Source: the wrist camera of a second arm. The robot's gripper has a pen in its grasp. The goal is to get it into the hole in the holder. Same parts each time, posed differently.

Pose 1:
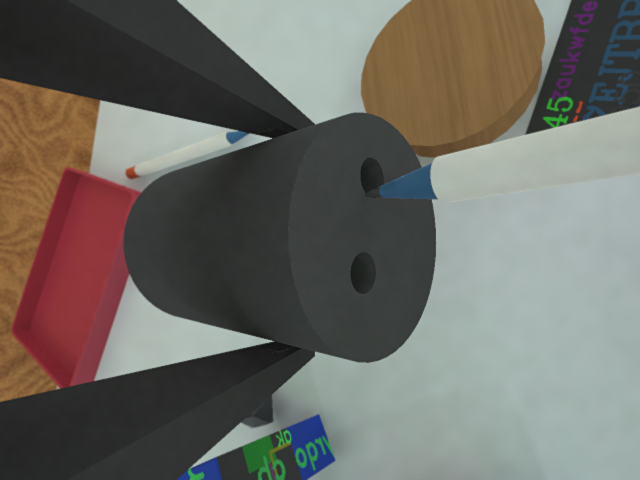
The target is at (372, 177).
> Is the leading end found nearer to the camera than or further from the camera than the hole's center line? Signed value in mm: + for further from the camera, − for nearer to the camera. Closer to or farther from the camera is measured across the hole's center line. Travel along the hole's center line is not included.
-3.6
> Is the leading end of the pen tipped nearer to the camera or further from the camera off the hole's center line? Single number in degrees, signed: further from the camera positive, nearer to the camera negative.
+2

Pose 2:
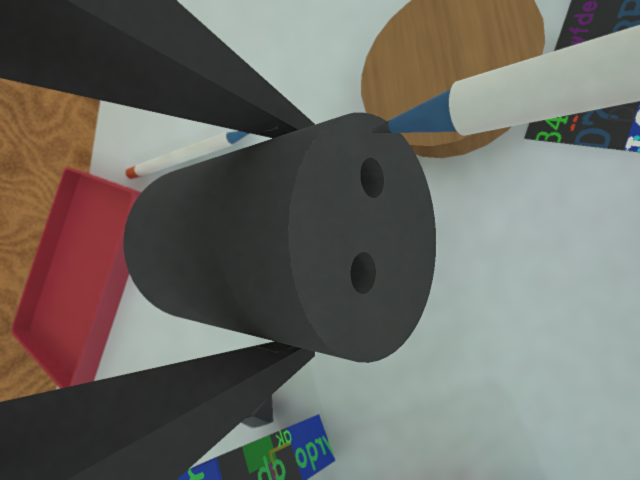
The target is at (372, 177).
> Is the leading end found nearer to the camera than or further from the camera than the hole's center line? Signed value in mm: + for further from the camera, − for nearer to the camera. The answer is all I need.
-6.1
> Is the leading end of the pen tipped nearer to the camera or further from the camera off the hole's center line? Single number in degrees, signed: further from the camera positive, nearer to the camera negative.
+2

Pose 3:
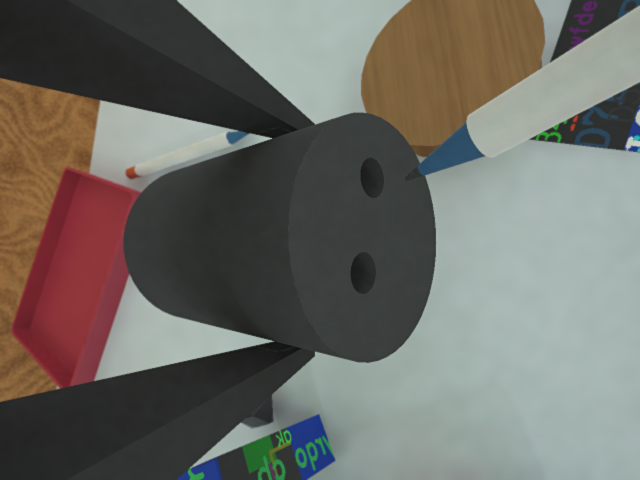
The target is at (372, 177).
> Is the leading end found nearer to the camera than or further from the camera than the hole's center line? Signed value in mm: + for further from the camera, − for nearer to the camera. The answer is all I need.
+1.0
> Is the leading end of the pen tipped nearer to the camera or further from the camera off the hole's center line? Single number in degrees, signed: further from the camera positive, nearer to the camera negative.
+5

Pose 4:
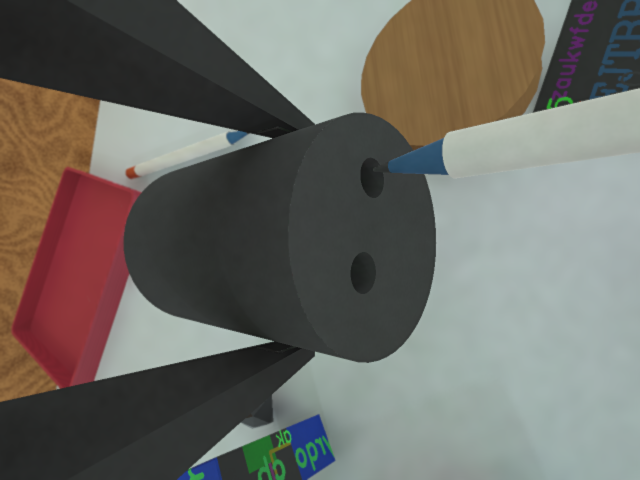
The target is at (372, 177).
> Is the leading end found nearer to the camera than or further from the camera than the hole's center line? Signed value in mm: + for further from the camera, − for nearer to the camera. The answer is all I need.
-0.7
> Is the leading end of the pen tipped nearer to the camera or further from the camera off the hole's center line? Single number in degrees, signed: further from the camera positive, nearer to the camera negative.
0

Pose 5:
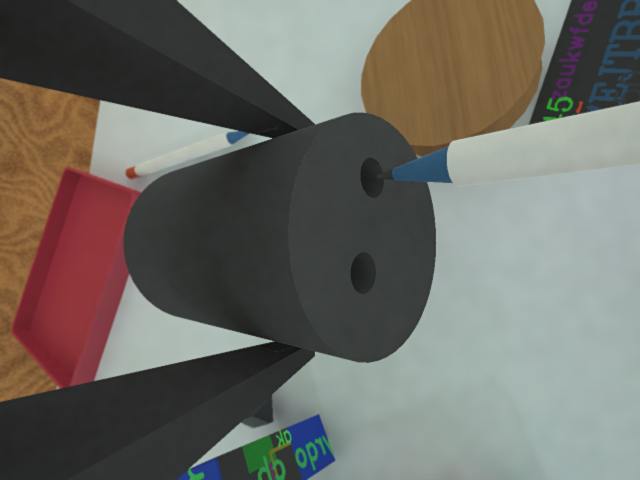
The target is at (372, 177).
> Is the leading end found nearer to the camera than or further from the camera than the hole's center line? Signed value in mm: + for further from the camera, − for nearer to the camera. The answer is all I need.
0.0
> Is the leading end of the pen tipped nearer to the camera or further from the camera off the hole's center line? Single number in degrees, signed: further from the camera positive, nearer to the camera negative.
0

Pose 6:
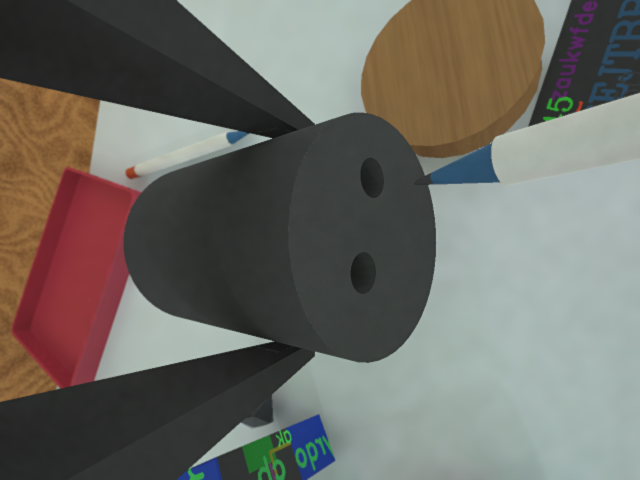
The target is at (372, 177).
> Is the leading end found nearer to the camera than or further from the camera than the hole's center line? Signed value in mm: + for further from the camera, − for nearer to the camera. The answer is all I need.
+0.6
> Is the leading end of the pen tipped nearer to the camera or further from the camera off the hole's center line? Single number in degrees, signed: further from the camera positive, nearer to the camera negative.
+5

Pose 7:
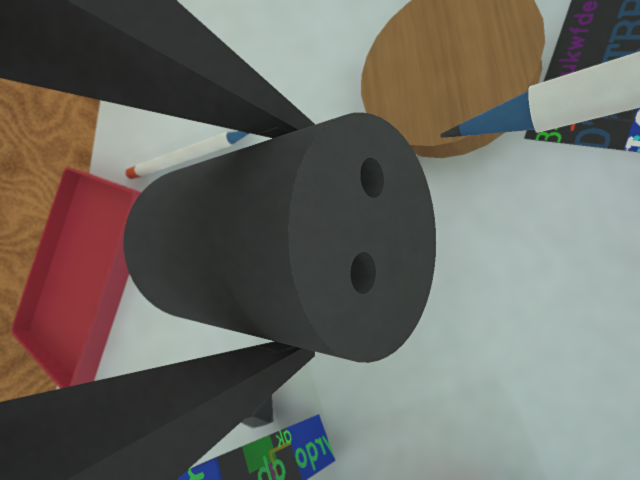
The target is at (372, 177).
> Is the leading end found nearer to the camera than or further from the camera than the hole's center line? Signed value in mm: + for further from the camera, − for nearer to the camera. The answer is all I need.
+10.9
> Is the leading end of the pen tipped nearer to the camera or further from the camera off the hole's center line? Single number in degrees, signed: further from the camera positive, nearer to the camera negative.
-5
